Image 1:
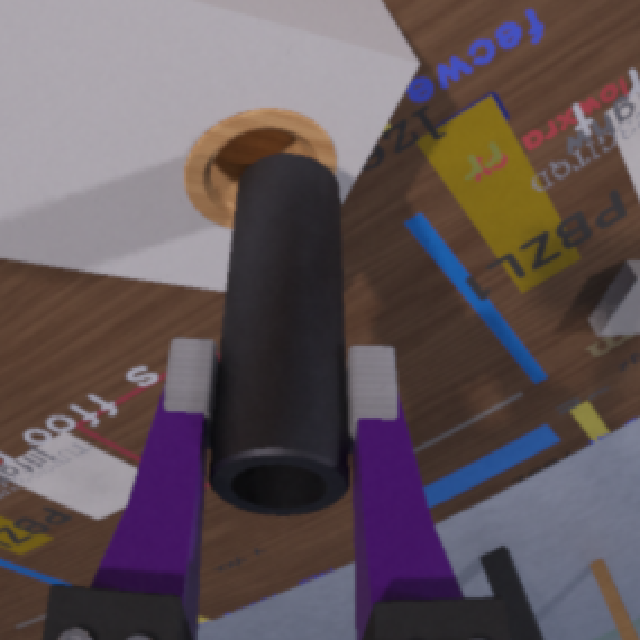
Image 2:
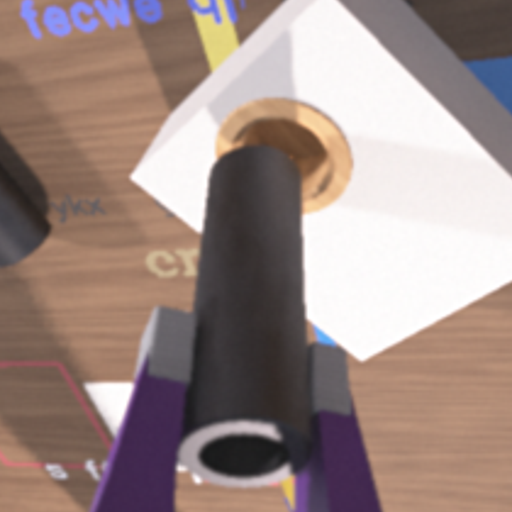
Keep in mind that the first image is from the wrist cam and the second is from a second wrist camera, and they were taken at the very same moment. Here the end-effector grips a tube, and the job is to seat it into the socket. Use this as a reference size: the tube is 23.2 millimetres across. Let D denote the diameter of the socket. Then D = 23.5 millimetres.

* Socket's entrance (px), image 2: (282, 161)
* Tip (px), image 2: (255, 182)
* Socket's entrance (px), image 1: (261, 175)
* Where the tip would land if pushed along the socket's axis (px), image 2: (263, 160)
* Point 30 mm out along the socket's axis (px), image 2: (255, 236)
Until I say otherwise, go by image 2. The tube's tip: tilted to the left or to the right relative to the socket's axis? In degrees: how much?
Left, 12 degrees
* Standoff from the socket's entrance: 10 mm
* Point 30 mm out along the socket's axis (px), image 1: (285, 267)
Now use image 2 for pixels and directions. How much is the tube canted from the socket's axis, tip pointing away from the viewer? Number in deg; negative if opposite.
0
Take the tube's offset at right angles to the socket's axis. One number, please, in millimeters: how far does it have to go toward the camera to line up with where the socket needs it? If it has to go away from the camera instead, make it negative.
+2 mm
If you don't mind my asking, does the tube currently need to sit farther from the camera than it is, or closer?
closer
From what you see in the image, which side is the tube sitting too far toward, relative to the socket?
The left
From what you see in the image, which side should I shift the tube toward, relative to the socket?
The right
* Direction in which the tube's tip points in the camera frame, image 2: [-0.04, -0.66, 0.75]
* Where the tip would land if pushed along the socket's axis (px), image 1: (280, 166)
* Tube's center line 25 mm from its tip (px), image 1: (285, 276)
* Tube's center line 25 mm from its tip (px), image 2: (252, 255)
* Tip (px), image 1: (288, 193)
